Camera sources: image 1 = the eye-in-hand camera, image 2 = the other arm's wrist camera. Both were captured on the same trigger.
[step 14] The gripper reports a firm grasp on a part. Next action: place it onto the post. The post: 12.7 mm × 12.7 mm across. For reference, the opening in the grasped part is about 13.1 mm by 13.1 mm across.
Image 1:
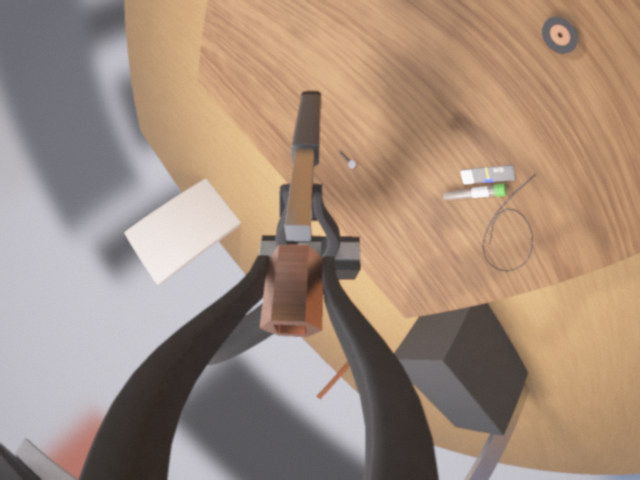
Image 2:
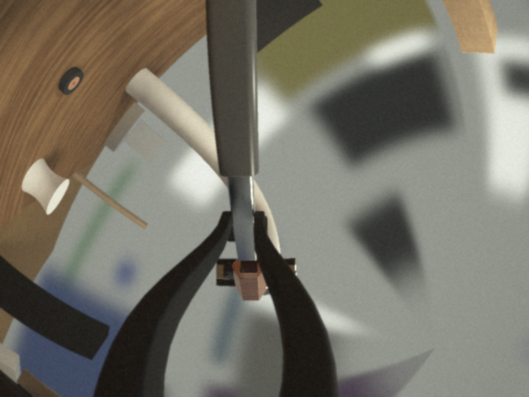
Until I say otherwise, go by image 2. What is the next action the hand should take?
It's lined up and straight, so guide it straight on.
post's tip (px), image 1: [297, 233]
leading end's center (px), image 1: [295, 257]
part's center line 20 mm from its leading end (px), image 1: [293, 296]
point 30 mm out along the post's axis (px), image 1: [293, 287]
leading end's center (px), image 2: [248, 265]
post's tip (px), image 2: [247, 253]
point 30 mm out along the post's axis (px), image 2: [250, 277]
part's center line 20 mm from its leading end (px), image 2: [250, 280]
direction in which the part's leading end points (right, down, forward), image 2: [-0.01, -0.81, -0.59]
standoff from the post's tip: 15 mm
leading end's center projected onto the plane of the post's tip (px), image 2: [247, 253]
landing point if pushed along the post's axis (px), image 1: [297, 233]
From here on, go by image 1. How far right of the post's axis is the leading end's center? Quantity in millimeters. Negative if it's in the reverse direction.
0
